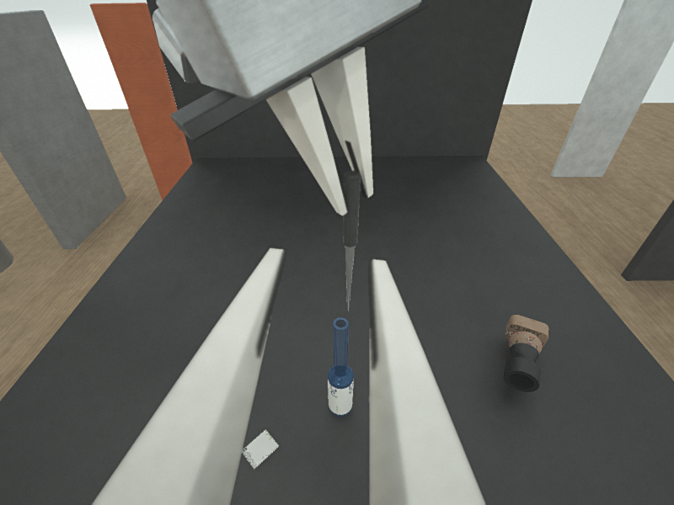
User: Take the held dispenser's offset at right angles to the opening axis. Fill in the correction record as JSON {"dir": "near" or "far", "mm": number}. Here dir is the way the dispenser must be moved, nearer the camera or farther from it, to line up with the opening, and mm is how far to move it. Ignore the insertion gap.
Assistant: {"dir": "near", "mm": 4.8}
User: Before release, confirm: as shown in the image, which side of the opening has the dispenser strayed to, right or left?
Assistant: Right
